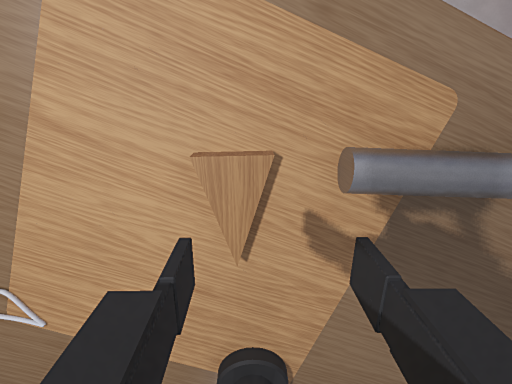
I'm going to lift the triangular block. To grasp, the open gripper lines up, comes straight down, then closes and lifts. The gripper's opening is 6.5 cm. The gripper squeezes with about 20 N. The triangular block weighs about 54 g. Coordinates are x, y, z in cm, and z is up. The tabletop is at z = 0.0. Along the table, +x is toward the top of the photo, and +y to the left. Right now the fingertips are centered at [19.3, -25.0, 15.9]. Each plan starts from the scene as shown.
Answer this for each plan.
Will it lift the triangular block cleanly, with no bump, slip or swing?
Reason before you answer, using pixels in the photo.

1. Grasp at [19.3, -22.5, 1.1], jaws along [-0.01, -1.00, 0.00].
Open fingertips: [197, 170] and [267, 170]
Their height above the table: 1.1 cm
Way in: a finger hits the triangular block at [269, 161].
Answer: No

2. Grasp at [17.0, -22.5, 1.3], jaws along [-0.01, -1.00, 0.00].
Open fingertips: [199, 194] and [267, 194]
Their height above the table: 1.3 cm
Way in: clear.
The fingers overlap it by 0.8 cm from their tips.
Width at the pads: 5.5 cm
Once gripped, the pads press on it about 20° from head-on.
Weight: about 54 g
Center of mass: [234, 192], 0.0 cm horizontally from the middle of where it's gripped
The pads can hold that.
Answer: Yes
